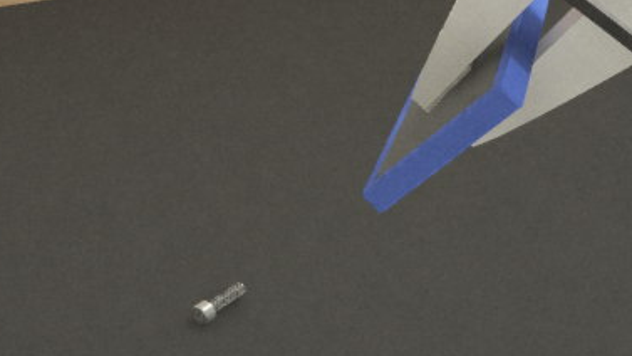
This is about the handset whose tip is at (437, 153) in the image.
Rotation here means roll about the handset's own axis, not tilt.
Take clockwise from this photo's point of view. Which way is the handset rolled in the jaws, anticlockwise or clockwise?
clockwise
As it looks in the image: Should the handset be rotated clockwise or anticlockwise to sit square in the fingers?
anticlockwise
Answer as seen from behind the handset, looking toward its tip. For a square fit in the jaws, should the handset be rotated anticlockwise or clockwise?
clockwise
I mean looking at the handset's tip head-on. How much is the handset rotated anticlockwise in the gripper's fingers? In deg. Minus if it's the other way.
-6.4
